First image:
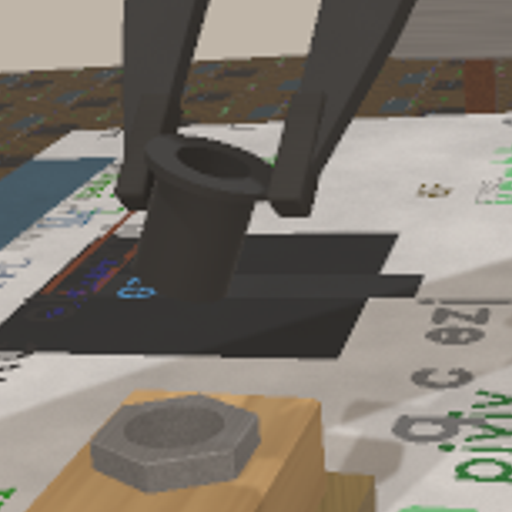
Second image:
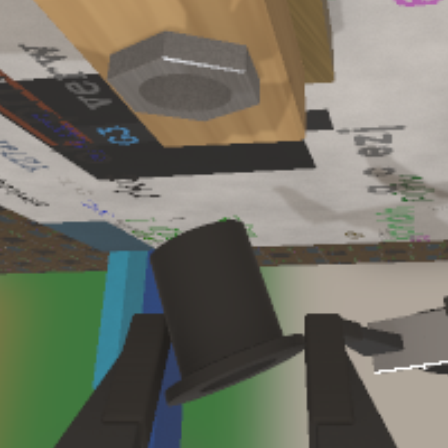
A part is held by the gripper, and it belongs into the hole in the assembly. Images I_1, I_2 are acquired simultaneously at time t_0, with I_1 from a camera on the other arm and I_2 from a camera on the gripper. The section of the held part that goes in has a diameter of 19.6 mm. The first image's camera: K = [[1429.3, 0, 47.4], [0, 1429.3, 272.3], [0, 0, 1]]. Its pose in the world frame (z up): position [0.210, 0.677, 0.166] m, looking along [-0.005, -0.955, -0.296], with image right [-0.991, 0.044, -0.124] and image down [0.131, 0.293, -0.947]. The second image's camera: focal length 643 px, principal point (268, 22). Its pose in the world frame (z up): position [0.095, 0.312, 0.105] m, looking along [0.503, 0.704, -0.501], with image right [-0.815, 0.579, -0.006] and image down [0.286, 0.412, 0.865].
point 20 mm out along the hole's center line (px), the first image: (164, 334)
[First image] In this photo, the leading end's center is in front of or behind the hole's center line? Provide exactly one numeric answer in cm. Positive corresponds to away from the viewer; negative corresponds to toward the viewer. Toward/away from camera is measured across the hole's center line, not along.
-0.2
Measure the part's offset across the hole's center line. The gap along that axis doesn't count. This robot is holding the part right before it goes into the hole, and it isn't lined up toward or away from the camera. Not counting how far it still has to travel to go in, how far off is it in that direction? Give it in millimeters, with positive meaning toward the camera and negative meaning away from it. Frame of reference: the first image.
+2 mm
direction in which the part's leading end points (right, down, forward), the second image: [-0.35, -0.78, 0.51]
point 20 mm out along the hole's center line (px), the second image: (179, 182)
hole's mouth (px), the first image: (173, 426)
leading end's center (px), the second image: (197, 242)
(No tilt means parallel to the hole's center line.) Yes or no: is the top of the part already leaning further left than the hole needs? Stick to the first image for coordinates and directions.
no
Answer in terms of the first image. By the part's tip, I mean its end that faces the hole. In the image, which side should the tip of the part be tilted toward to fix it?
Right
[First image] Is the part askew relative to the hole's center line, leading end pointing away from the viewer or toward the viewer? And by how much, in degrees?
8.2° away
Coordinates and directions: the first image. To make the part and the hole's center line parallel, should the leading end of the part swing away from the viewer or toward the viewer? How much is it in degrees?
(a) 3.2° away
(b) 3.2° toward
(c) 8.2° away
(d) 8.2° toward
d
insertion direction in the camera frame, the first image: [0.12, 0.95, 0.30]
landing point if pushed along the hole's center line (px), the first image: (195, 428)
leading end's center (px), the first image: (180, 278)
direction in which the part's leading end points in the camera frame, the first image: [-0.21, 0.88, 0.43]
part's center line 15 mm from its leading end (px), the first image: (200, 209)
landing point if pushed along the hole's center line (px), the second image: (206, 93)
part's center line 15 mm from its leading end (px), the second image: (221, 319)
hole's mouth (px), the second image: (185, 93)
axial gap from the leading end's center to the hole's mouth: 3.2 cm
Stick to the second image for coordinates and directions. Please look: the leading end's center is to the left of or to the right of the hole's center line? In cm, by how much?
0.5 cm right
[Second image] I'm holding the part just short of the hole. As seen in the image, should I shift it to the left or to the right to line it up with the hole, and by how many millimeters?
To the left, 5 mm
